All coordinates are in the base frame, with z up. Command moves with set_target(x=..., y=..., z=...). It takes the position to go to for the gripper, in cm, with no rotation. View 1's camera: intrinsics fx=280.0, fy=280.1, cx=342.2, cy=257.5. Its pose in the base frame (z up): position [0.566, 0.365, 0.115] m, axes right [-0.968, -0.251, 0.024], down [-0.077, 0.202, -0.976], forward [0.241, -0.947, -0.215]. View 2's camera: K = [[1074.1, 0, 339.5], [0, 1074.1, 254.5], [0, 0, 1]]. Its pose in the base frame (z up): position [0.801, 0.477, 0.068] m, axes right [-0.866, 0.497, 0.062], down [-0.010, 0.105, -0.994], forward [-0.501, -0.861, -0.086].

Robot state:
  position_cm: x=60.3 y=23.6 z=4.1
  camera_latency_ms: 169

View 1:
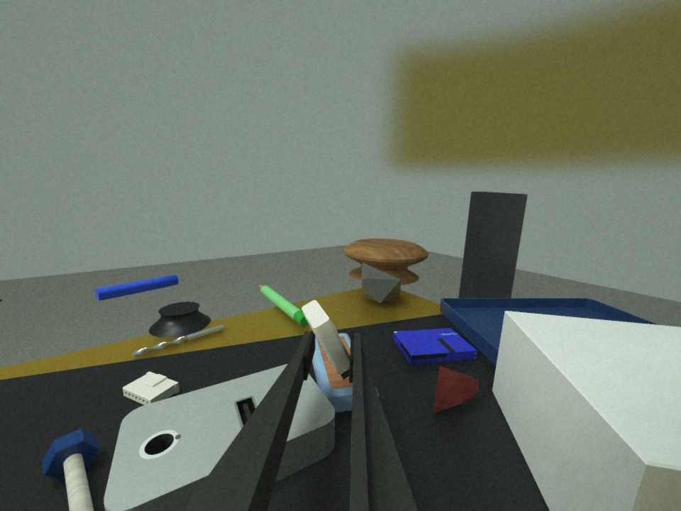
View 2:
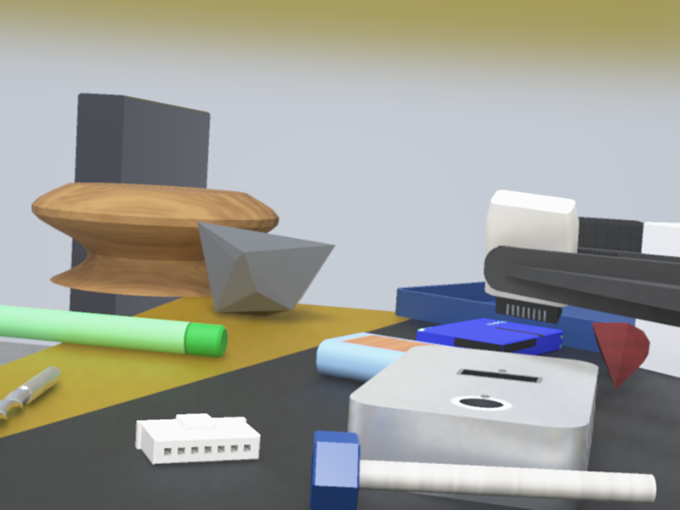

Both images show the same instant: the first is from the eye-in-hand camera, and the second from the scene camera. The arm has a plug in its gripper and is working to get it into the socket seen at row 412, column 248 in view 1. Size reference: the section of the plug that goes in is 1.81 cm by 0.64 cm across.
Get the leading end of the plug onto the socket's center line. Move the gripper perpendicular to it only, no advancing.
set_target(x=63.9, y=26.9, z=4.1)
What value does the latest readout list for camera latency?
169 ms
